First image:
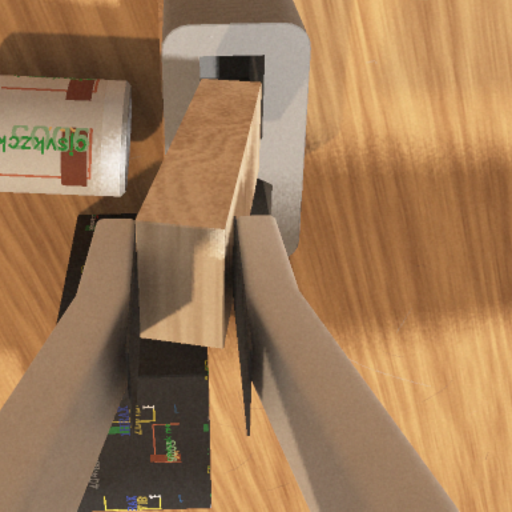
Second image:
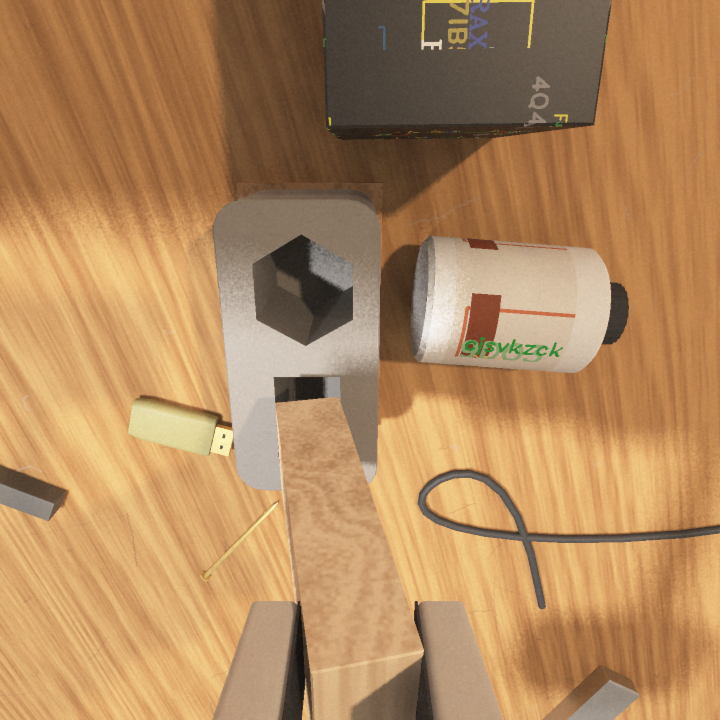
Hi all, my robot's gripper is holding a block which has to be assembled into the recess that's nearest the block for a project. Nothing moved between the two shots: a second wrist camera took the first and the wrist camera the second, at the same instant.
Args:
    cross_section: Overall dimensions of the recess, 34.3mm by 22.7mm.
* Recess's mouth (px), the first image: [231, 98]
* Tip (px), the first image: [230, 123]
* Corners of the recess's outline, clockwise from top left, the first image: [199, 56], [264, 54], [262, 139], [200, 140]
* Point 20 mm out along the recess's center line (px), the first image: [236, 128]
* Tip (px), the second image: [308, 440]
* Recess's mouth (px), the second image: [308, 421]
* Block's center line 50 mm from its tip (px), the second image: [333, 558]
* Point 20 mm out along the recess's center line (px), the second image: [303, 451]
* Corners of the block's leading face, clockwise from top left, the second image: [275, 402], [338, 396], [339, 474], [280, 481]
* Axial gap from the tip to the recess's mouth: 15.0 mm
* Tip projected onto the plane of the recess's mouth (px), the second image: [312, 419]
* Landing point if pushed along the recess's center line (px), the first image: [227, 101]

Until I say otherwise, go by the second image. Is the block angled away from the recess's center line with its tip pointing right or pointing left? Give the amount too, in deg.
Left, 13°

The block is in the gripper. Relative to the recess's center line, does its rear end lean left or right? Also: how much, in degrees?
Right, 13°

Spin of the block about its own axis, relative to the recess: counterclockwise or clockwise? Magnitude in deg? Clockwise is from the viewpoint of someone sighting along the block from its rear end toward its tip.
0°

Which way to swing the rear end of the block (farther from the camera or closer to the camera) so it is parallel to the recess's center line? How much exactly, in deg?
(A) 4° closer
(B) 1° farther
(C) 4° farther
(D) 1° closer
A

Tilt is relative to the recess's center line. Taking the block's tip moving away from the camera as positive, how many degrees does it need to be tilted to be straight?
4°

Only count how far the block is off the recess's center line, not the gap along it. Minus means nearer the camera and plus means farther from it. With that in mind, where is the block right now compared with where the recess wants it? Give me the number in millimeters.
-1.3 mm

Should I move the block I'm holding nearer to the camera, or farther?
I should move it farther.

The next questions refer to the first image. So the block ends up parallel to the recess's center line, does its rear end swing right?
Yes
